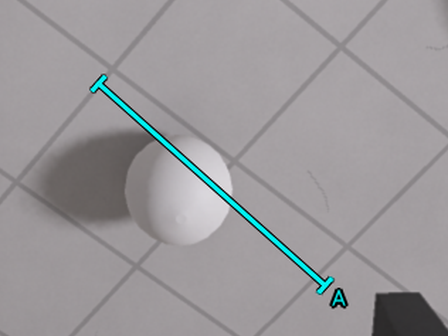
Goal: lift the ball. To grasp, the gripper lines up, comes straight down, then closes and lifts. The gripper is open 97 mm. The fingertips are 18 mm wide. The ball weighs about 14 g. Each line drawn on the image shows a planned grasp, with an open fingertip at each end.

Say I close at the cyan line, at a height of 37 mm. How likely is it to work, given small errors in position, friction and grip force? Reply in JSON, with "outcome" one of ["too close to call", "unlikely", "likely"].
{"outcome": "unlikely"}
